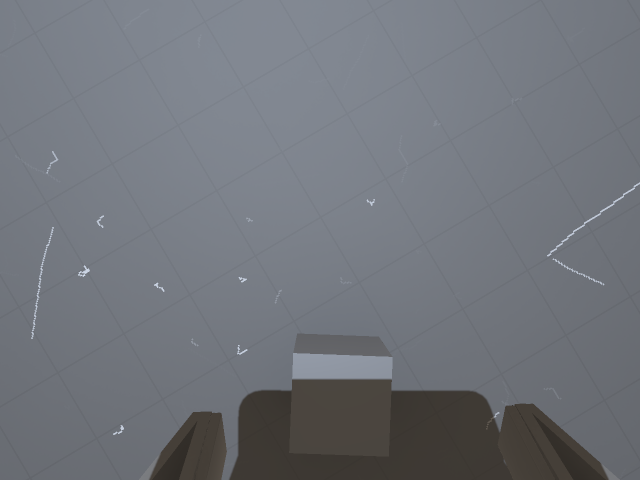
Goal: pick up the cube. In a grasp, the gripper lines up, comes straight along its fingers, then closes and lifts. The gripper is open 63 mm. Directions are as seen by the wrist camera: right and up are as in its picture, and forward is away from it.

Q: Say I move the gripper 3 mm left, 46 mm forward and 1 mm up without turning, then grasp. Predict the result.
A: It's held firmly, and lifts cleanly.

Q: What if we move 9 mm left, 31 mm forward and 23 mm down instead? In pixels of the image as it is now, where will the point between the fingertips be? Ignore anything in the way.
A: (321, 464)

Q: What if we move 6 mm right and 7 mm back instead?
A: (392, 441)

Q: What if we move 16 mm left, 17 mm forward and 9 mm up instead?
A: (295, 368)

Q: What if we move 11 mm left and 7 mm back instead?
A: (312, 441)

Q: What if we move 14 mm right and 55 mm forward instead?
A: (389, 363)

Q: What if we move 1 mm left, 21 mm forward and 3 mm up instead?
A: (352, 384)
